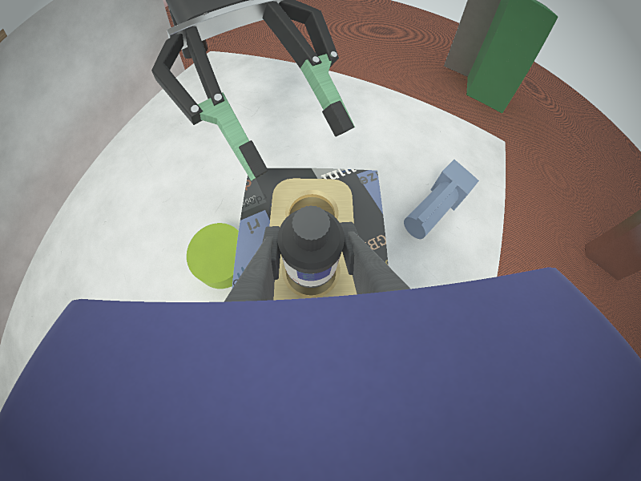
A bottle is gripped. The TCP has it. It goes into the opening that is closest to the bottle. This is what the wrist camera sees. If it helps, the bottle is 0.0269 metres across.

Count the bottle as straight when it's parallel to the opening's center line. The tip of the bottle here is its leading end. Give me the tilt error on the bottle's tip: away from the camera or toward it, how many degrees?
Away from the camera, 2.0°
